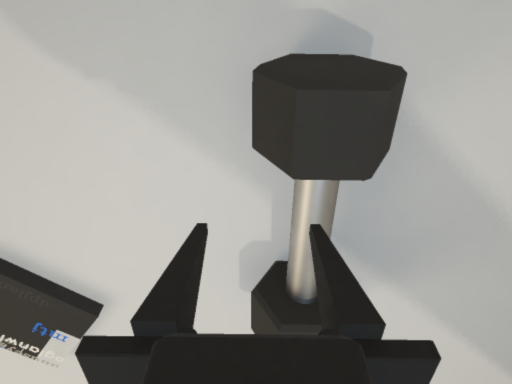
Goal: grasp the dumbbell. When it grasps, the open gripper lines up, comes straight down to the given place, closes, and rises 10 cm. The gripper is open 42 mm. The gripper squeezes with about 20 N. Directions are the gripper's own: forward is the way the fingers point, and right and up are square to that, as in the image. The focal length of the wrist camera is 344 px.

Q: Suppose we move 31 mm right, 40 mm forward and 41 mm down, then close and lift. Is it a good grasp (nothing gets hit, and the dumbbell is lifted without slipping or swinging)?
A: No
